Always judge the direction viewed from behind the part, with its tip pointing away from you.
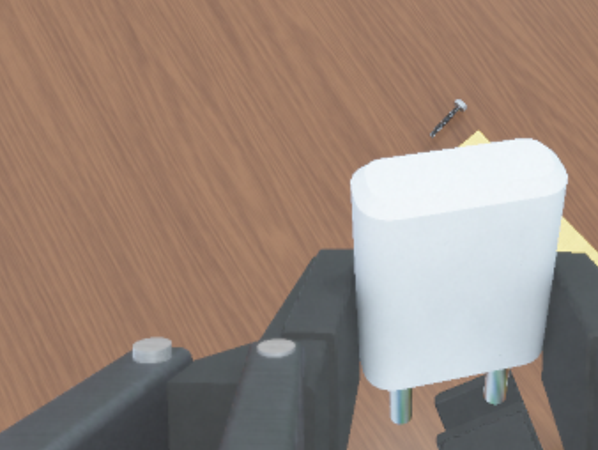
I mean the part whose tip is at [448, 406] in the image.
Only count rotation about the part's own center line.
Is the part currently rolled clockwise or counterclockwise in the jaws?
Counterclockwise
